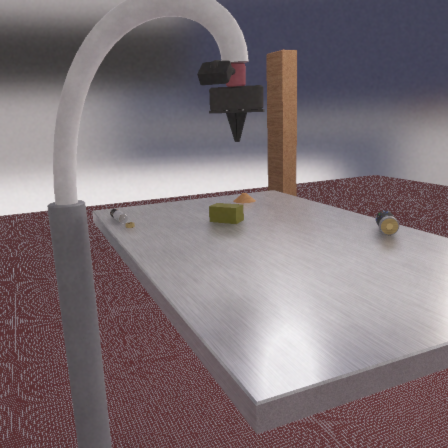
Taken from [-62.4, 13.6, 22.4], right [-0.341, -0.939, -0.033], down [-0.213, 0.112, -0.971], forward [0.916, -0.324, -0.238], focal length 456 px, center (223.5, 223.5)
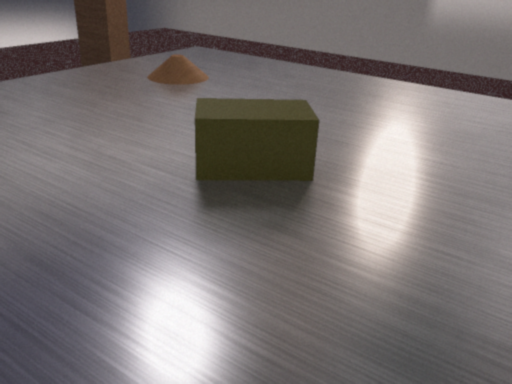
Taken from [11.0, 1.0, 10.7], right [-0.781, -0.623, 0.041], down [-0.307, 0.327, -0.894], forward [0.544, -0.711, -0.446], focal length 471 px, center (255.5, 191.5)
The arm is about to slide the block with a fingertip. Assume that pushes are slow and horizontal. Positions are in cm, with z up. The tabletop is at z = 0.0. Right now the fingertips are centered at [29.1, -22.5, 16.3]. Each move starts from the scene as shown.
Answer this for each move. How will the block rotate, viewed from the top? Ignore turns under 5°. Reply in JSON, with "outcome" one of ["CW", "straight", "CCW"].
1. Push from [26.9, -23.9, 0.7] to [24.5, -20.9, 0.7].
{"outcome": "CW"}
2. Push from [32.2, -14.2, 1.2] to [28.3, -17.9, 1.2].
{"outcome": "CW"}
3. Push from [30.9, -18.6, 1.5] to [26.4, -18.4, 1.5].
{"outcome": "CCW"}
